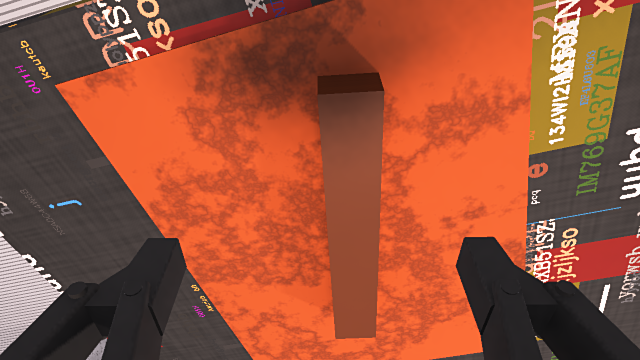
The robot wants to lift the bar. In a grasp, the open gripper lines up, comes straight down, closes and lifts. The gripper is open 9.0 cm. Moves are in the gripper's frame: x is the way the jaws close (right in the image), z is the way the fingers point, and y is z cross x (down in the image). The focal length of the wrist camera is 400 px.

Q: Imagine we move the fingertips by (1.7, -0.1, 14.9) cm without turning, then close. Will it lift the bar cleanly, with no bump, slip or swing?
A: No.

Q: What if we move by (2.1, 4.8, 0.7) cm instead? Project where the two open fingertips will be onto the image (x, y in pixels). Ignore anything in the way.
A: (262, 322) and (481, 322)

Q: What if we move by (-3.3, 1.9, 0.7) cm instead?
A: (110, 274) and (353, 274)

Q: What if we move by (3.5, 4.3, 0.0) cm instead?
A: (296, 328) and (527, 328)

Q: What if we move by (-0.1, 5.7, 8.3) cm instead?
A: (240, 214) and (396, 214)

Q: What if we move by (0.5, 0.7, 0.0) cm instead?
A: (201, 267) and (469, 266)

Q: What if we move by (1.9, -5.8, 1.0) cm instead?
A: (221, 69) and (569, 68)
